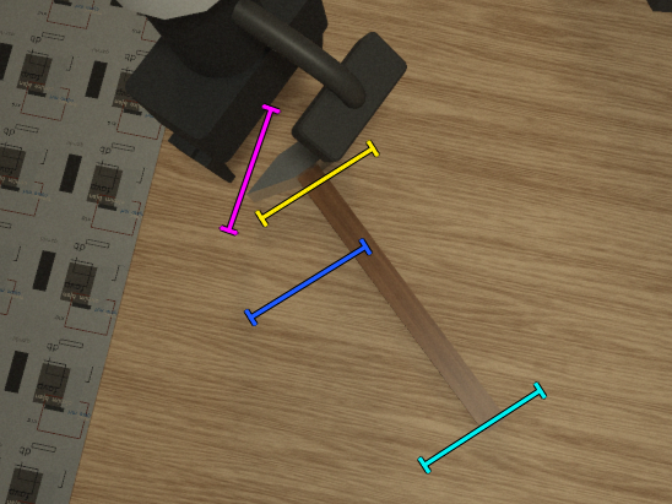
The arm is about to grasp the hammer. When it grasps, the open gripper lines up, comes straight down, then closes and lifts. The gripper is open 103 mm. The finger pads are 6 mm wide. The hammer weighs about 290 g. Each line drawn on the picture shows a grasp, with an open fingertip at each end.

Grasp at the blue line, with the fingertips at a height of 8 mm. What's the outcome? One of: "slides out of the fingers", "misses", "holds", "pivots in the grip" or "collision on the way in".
collision on the way in
